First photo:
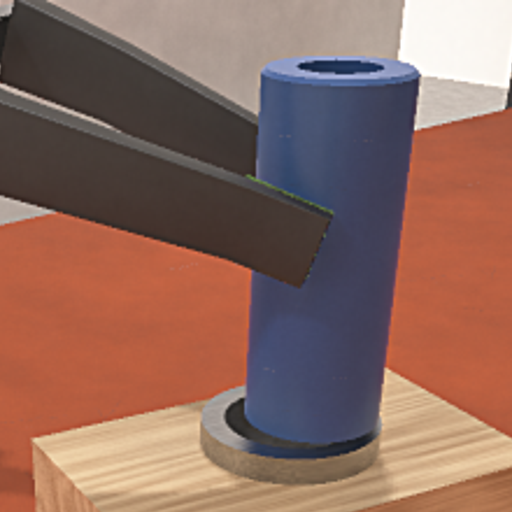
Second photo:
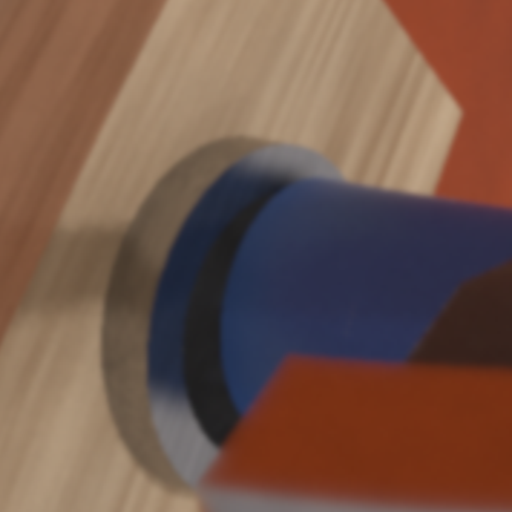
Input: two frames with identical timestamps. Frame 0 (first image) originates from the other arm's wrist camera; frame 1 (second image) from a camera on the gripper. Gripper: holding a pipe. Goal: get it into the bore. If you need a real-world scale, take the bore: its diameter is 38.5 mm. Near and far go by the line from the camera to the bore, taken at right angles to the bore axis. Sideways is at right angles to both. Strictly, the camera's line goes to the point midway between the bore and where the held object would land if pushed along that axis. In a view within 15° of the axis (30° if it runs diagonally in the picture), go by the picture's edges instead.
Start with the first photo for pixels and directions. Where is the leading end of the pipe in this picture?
(311, 413)
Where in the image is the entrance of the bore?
(290, 417)
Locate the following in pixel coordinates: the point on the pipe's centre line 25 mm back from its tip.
(318, 329)
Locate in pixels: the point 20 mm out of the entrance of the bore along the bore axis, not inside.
(295, 352)
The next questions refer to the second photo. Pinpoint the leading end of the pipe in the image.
(306, 309)
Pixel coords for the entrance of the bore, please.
(273, 328)
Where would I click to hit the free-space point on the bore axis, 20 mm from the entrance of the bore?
(398, 359)
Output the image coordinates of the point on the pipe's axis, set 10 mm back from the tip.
(367, 323)
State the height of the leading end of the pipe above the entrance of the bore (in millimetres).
1.9
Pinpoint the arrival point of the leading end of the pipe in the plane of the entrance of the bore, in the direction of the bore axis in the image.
(296, 306)
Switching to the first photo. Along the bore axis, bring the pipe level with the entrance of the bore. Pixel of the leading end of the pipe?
(310, 418)
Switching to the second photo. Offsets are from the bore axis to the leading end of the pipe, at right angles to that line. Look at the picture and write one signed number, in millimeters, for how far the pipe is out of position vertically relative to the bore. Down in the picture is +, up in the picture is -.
-3.7 mm
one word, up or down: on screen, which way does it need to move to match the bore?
down
